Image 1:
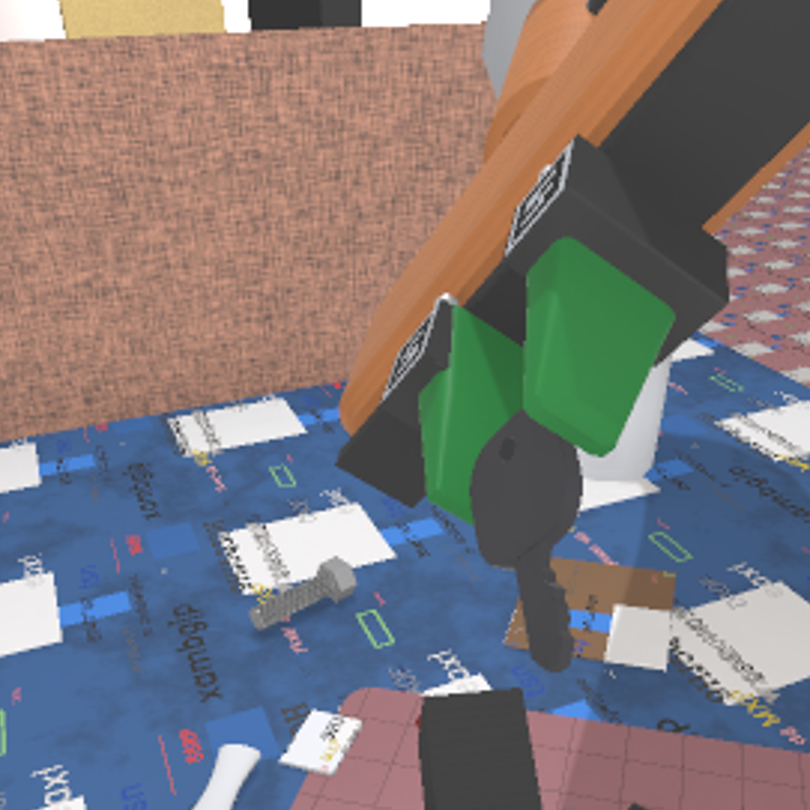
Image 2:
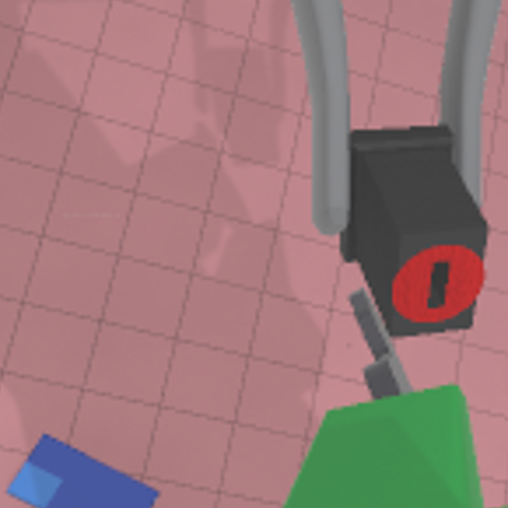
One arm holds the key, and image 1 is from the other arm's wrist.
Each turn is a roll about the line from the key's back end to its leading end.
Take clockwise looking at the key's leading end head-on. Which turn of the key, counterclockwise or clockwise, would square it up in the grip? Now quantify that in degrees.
0 deg
